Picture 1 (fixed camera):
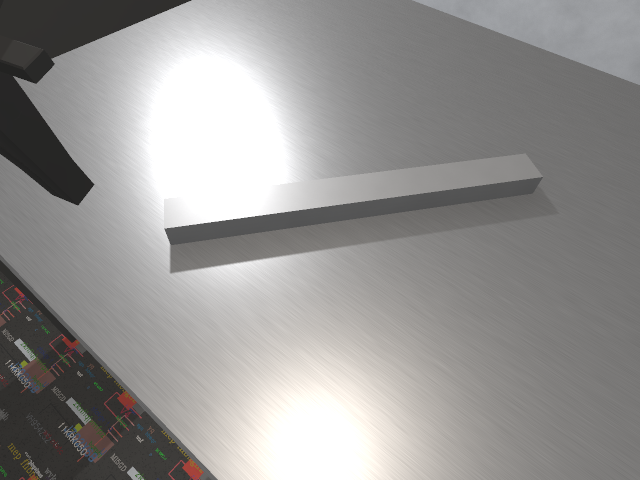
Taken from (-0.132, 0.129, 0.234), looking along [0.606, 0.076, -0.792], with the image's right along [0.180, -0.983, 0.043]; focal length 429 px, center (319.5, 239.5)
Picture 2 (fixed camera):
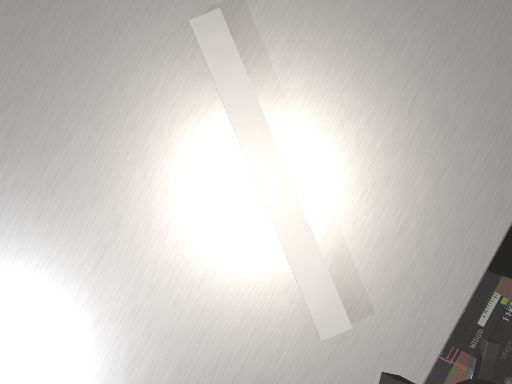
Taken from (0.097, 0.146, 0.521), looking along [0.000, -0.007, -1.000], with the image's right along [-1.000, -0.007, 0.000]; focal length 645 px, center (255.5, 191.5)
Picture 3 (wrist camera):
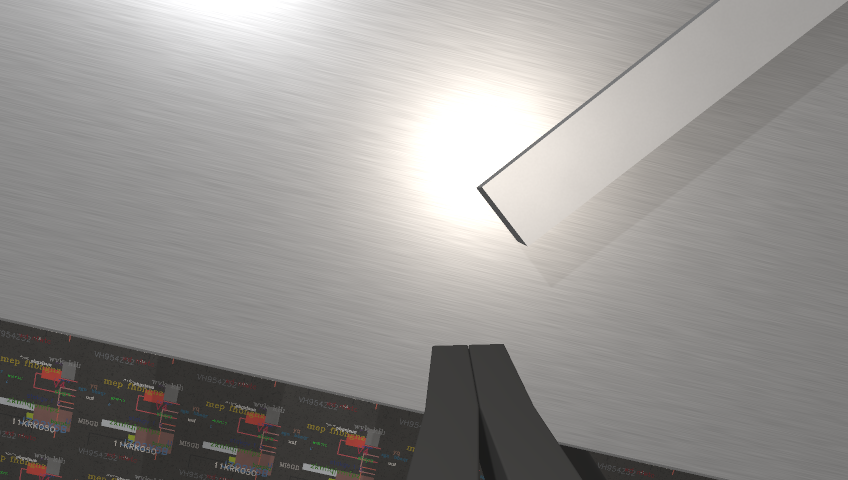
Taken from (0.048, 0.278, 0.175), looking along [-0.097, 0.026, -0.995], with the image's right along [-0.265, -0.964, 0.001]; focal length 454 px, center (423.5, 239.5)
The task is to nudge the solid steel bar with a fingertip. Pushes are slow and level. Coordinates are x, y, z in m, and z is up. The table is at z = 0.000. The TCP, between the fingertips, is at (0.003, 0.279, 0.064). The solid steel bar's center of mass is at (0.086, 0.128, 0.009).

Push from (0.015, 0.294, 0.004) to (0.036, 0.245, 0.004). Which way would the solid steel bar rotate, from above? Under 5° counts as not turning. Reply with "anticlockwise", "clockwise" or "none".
none
